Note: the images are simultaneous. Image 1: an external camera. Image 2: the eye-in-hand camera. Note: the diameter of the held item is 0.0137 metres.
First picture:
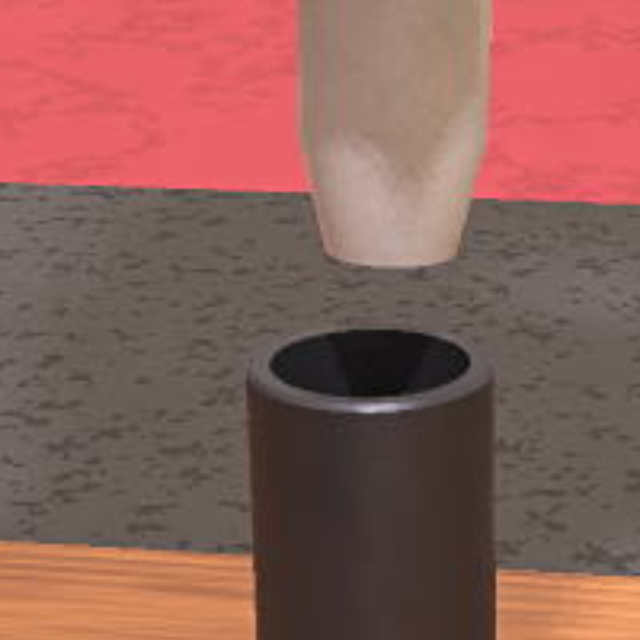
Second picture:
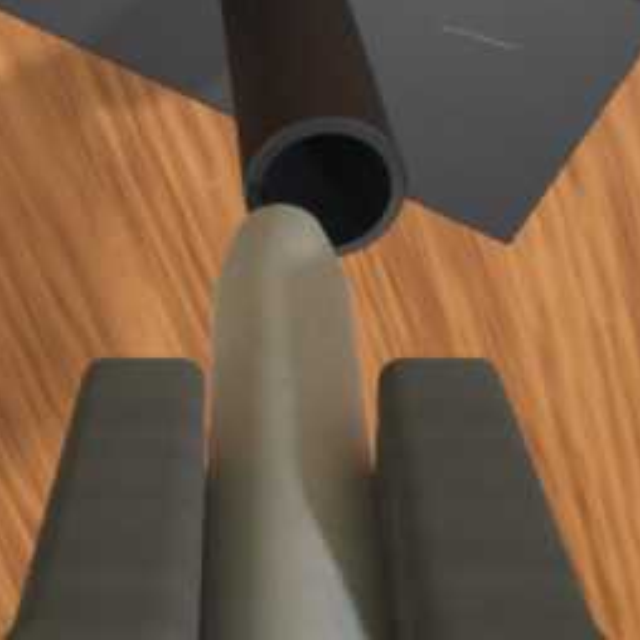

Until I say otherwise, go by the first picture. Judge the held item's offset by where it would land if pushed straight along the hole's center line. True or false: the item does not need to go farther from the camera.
True
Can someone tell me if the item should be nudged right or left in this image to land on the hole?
It should be nudged left.
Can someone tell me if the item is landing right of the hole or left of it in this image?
It's landing right of it.
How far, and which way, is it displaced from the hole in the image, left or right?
2 mm right
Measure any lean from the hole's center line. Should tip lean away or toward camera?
away
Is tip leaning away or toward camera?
toward
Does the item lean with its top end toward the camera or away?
away
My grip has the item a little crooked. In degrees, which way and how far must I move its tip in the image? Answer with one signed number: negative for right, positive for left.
-2°
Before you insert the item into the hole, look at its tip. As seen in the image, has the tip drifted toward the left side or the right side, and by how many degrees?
The left side, 2 degrees
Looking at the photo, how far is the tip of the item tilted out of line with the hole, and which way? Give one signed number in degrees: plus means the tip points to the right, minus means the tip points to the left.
-2°
